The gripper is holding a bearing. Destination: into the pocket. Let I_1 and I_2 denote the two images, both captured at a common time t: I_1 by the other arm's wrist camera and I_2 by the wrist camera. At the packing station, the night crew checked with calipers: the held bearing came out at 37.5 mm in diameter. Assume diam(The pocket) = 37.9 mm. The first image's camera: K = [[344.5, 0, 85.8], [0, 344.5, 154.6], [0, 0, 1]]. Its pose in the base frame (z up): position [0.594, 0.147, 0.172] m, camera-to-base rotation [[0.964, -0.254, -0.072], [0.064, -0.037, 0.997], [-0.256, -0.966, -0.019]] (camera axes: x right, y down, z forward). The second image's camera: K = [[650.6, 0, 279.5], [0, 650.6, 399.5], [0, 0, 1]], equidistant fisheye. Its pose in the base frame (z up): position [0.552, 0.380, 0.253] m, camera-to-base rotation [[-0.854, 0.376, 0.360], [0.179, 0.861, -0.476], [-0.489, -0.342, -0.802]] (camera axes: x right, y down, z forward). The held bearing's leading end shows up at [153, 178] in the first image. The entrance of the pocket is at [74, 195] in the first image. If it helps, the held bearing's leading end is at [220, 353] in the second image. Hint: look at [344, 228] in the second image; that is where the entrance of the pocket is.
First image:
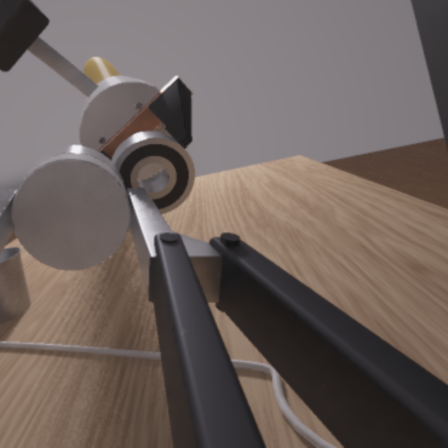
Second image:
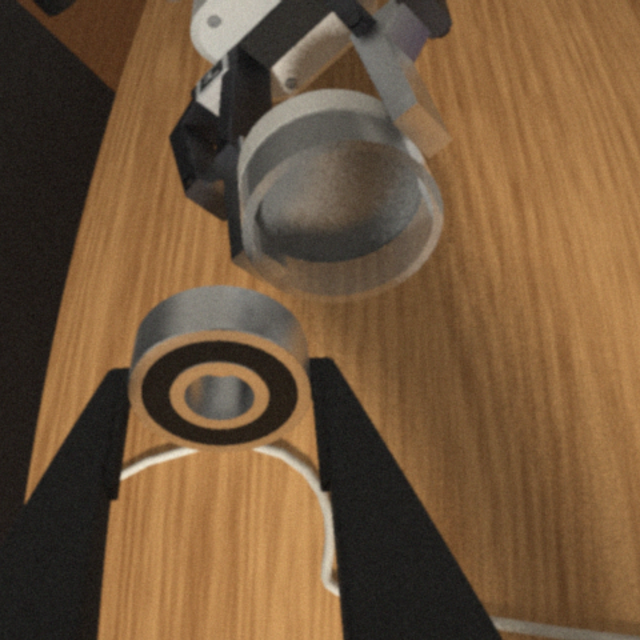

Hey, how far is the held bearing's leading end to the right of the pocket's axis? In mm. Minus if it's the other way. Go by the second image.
-29.2
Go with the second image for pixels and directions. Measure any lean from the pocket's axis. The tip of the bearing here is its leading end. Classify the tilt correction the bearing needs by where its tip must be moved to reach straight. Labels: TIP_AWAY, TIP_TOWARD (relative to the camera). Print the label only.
TIP_TOWARD
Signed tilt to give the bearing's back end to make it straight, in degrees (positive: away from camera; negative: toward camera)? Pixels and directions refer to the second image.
+3°
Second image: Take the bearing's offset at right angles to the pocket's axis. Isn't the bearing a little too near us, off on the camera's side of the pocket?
No
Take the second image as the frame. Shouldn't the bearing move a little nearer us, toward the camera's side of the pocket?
Yes
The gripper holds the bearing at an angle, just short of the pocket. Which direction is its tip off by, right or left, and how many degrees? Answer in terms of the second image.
Right, 2 degrees
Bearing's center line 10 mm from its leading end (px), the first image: [149, 170]
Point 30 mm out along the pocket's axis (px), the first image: [77, 175]
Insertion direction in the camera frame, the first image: [-0.02, 0.22, -0.98]
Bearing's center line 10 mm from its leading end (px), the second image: [219, 387]
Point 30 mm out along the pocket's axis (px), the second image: [371, 332]
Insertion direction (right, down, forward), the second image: [-0.08, -0.78, 0.62]
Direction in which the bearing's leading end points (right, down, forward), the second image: [-0.04, -0.75, 0.66]
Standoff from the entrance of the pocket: 12.1 mm
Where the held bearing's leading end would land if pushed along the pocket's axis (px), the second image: [219, 314]
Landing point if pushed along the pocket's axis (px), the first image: [158, 186]
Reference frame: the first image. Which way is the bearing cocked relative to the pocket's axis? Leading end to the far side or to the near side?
Far side
